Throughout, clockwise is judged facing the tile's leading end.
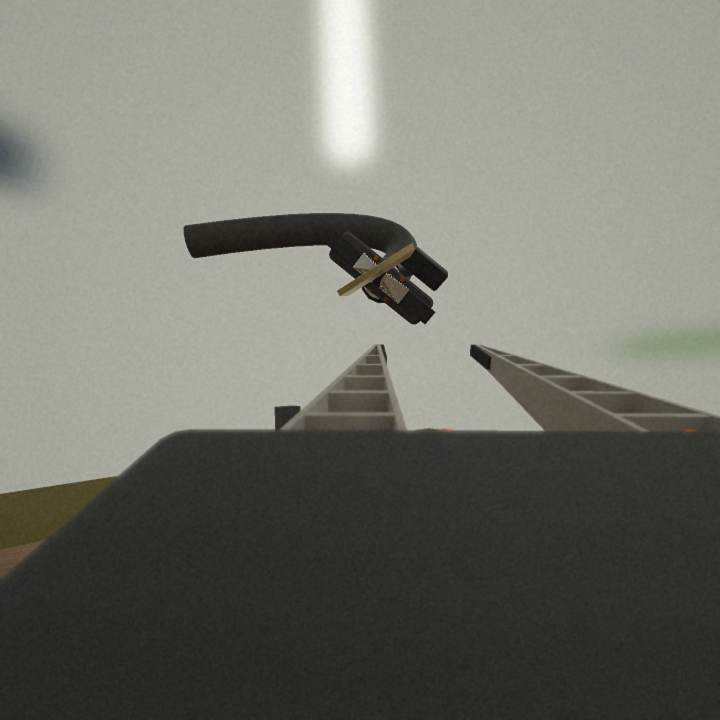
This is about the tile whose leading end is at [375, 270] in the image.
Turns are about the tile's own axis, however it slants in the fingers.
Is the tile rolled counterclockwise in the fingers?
No
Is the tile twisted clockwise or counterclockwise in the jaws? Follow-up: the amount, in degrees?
Clockwise, 20.0°
